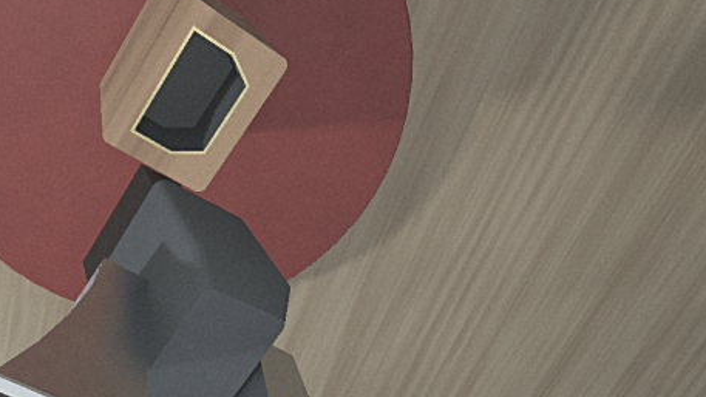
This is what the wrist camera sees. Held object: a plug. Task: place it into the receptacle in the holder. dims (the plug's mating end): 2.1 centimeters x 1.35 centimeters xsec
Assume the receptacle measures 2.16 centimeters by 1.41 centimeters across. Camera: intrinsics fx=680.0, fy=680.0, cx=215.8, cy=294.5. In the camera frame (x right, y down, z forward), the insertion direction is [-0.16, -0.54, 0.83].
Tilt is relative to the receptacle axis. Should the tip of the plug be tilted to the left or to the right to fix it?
The tip should be tilted to the right.

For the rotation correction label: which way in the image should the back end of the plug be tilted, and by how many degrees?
Left, 7.0°

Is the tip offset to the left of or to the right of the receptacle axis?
Left

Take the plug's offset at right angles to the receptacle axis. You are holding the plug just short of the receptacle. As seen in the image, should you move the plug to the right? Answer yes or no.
Yes

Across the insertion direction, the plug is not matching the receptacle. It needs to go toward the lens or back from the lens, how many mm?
Toward the lens, 14.0 mm.

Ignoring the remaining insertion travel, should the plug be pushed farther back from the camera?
No.

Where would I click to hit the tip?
[143, 228]

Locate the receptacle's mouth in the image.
[194, 100]

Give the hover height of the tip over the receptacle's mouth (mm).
18.3

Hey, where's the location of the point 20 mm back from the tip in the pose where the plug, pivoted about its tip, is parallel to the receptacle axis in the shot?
[152, 287]

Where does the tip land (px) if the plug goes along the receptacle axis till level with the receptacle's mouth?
[137, 187]
